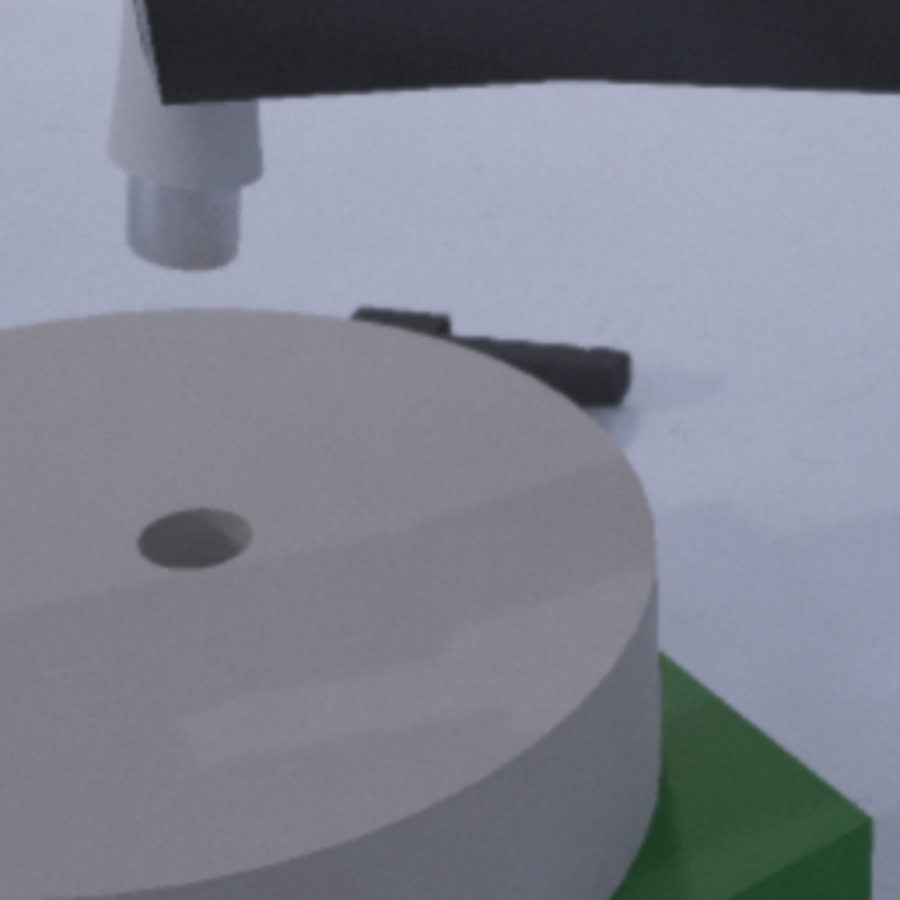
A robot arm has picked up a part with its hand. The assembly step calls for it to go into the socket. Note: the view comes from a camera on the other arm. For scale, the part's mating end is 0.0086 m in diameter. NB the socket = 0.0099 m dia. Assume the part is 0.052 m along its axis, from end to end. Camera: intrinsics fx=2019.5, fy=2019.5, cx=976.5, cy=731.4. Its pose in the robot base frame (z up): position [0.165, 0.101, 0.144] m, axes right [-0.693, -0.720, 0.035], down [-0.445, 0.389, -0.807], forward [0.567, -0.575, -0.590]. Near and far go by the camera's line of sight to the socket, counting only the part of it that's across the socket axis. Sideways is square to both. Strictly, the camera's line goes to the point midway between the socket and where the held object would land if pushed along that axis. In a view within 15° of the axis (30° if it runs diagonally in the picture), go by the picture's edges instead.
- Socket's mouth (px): (195, 538)
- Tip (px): (182, 248)
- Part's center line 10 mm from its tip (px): (186, 132)
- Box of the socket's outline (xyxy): [137, 508, 252, 569]
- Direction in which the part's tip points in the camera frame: [-0.26, 0.79, 0.56]
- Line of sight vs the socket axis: 57°
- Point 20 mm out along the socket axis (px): (157, 339)
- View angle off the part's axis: 65°
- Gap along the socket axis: 27.6 mm
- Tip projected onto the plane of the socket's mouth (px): (231, 528)
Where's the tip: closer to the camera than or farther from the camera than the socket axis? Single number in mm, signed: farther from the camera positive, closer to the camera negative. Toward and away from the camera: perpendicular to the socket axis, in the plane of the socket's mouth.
+0.8
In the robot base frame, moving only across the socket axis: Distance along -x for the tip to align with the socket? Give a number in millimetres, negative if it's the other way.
-0.5
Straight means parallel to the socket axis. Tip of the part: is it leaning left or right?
Left.
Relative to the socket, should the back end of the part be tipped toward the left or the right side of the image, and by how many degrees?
Toward the left side, 11 degrees
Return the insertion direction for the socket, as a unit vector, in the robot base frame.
[0.07, 0.00, -1.00]
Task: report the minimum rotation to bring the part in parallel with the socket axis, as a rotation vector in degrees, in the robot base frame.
[-10, 4, -1]
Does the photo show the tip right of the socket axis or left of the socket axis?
Right
